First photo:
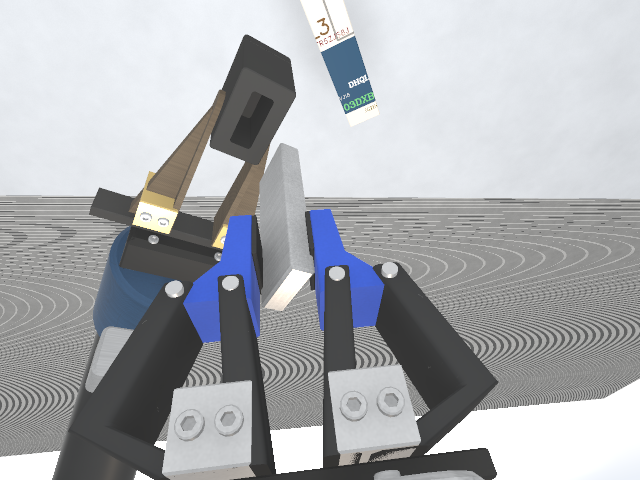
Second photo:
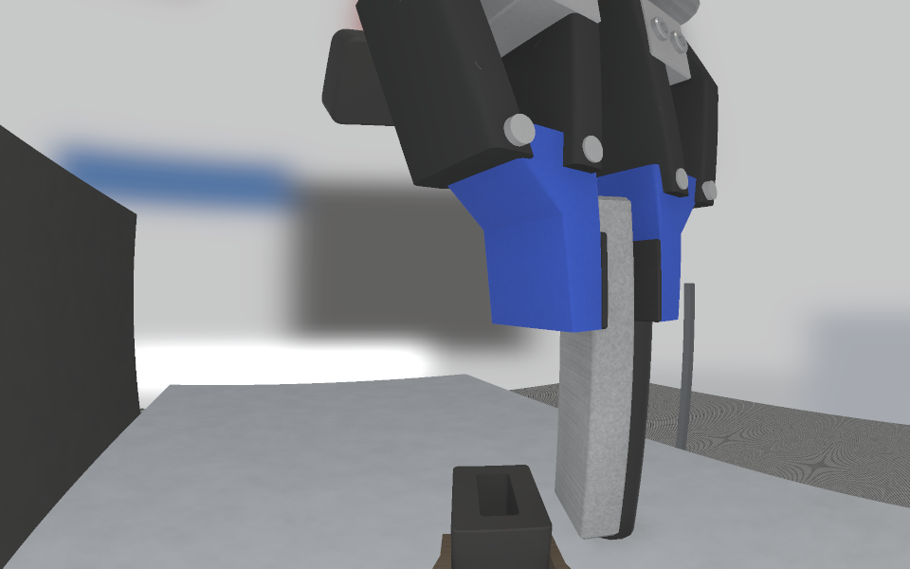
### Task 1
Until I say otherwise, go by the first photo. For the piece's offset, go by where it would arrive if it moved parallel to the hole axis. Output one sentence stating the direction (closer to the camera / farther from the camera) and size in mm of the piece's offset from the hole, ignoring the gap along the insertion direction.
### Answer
The piece is 20.6 mm farther from the camera.
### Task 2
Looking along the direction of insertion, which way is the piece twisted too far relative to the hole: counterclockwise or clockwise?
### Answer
counterclockwise
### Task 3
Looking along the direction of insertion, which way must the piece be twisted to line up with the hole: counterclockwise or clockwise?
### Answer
clockwise
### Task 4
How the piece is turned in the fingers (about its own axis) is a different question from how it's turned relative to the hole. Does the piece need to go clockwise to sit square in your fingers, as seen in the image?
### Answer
No
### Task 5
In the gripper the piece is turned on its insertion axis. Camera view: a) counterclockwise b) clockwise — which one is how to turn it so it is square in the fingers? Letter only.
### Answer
a
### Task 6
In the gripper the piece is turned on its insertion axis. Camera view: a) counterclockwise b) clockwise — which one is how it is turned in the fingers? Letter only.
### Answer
b
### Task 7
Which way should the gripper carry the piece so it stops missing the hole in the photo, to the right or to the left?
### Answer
It should carry it to the left.
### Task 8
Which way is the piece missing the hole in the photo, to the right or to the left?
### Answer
It's missing it to the right.
